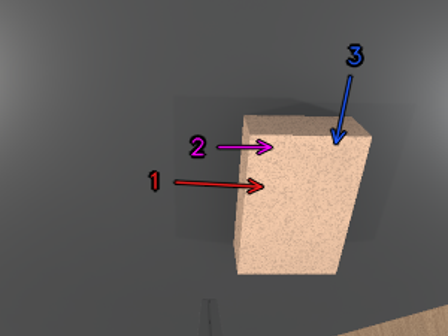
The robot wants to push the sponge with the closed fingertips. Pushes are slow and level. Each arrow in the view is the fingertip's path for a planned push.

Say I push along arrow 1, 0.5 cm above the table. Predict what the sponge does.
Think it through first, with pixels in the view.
The push goes from (175, 182) to (261, 186).
In the view, it goes mostly right.
The center of mass is at (292, 198). Projected to the push's height, it's at (288, 190).
The push's line passes through the center of mass.
Pushing right, through the center of mass, slides it with almost no turn.
Answer: It slides along with almost no turn.
